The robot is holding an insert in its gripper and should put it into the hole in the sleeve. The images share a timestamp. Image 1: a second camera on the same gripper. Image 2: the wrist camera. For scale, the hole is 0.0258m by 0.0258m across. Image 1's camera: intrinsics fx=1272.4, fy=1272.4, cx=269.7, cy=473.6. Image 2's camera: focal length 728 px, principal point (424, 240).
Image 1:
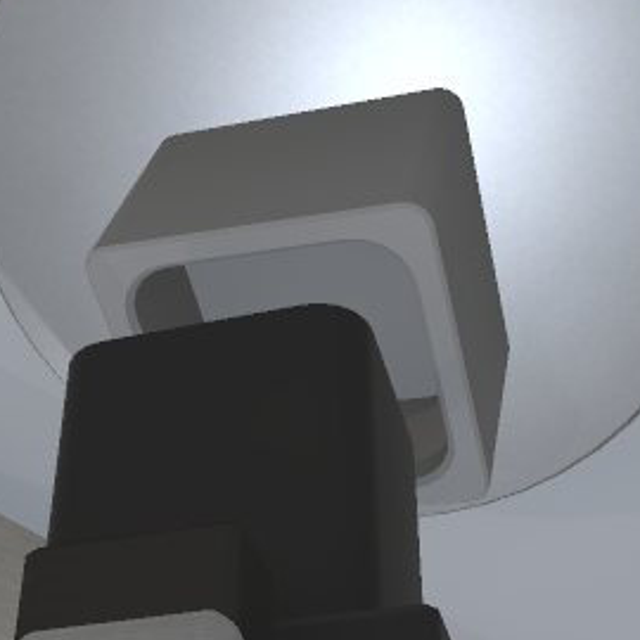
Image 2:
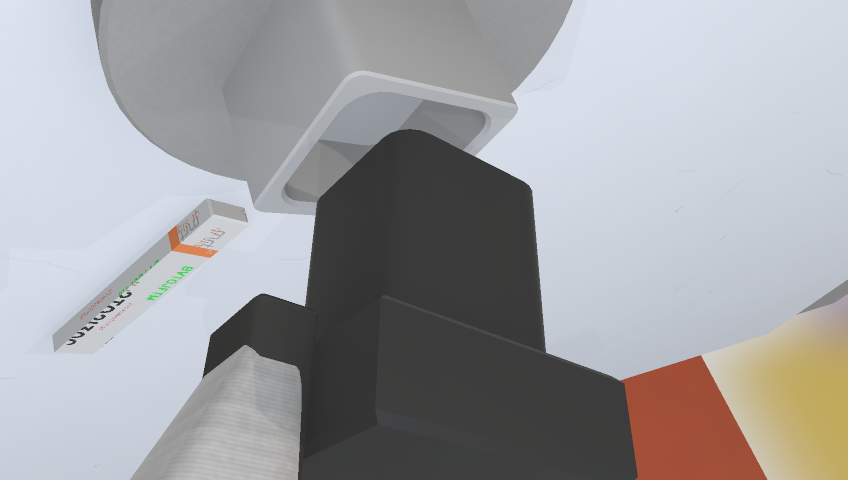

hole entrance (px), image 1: (291, 381)
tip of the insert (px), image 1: (248, 415)
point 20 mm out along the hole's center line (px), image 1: (239, 525)
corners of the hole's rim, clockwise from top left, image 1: (117, 277), (399, 238), (456, 480), (203, 499)
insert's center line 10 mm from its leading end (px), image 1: (245, 514)
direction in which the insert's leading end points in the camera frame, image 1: [0.01, -0.84, 0.55]
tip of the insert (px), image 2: (423, 201)
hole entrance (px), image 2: (387, 160)
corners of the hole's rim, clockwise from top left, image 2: (360, 90), (499, 117), (407, 212), (275, 202)
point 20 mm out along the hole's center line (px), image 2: (430, 273)
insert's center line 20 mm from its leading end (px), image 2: (421, 322)
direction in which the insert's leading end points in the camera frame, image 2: [0.01, -0.84, 0.55]
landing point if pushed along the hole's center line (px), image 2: (405, 156)
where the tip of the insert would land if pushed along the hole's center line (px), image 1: (270, 360)

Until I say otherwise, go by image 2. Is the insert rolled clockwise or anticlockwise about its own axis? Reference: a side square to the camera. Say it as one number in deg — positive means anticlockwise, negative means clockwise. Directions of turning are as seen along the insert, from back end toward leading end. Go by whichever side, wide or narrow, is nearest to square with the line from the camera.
-36

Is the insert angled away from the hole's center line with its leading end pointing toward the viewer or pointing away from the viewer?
away

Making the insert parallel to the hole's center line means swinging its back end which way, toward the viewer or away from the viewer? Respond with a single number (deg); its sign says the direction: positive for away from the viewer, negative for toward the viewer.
10

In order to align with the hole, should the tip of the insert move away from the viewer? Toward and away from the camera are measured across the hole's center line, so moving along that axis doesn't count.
no

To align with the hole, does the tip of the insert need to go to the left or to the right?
left

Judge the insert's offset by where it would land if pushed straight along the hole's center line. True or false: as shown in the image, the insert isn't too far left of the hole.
True

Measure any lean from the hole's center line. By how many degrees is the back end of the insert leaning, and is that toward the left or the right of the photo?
18°, toward the left.

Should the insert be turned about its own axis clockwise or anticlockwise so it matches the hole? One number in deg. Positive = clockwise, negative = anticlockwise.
-1

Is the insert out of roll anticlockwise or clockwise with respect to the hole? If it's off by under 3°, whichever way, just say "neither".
neither

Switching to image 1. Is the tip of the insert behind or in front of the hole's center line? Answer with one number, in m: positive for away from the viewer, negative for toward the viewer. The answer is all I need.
-0.0014

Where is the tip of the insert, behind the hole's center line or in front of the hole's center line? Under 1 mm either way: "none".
in front
